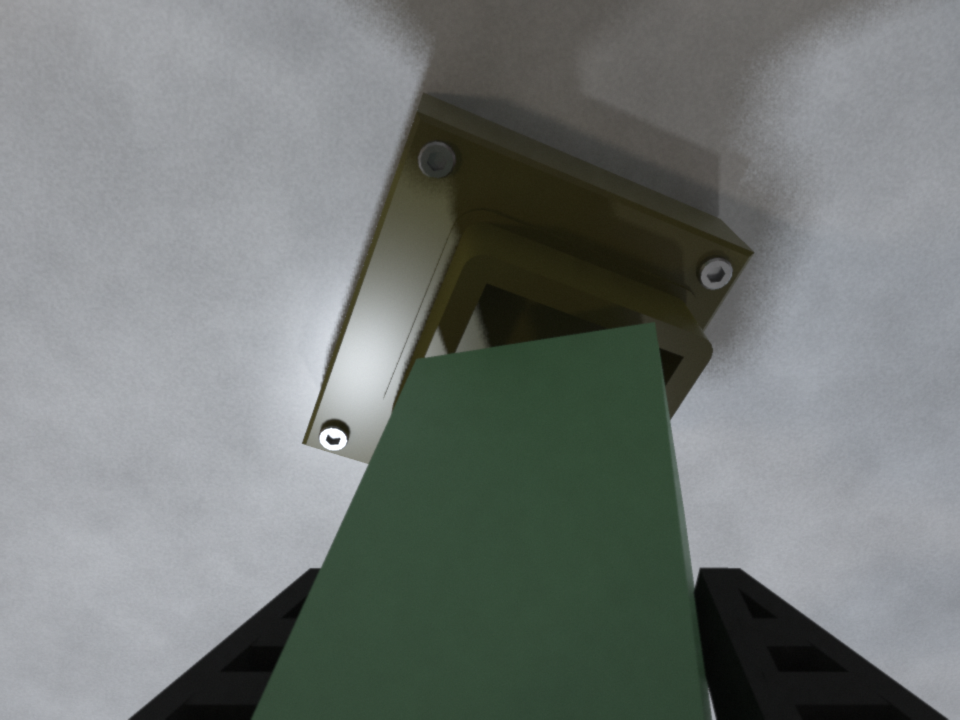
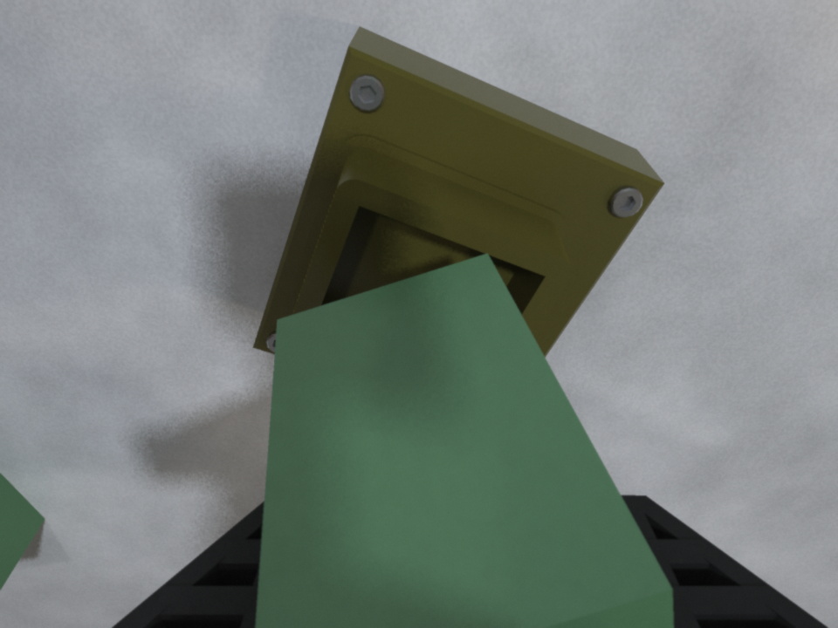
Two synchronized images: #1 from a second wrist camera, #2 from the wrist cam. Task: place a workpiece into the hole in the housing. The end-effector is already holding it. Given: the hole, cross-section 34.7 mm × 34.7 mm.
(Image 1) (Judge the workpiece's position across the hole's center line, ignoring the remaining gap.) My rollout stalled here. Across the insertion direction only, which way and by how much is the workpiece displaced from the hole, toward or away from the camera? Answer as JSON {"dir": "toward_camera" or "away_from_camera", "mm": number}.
{"dir": "toward_camera", "mm": 1.9}
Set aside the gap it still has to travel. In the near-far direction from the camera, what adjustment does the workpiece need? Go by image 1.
Move it farther from the camera.
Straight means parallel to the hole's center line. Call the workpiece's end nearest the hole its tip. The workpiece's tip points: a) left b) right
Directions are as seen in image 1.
b
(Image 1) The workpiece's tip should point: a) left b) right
a
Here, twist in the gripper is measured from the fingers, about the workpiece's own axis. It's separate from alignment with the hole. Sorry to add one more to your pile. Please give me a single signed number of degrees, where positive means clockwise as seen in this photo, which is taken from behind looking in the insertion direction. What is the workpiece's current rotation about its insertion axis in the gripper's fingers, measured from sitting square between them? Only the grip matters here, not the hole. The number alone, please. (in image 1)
-15
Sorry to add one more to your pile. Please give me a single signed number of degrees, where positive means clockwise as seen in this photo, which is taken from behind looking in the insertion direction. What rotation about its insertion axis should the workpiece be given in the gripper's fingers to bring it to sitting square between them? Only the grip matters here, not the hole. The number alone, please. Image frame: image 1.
15
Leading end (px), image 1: (555, 438)
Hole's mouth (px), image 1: (542, 407)
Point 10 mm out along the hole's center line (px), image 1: (548, 442)
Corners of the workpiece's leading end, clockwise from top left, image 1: (416, 358), (654, 322), (684, 512), (476, 529)
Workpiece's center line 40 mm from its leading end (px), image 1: (530, 673)
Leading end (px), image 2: (411, 367)
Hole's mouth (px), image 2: (417, 319)
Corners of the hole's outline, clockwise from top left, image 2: (359, 205), (545, 276), (463, 408), (301, 357)
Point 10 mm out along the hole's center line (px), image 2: (415, 352)
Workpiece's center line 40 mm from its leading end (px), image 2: (461, 577)
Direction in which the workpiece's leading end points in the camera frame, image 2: [-0.16, -0.55, 0.82]
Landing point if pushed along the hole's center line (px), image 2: (412, 327)
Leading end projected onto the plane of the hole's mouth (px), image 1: (547, 396)
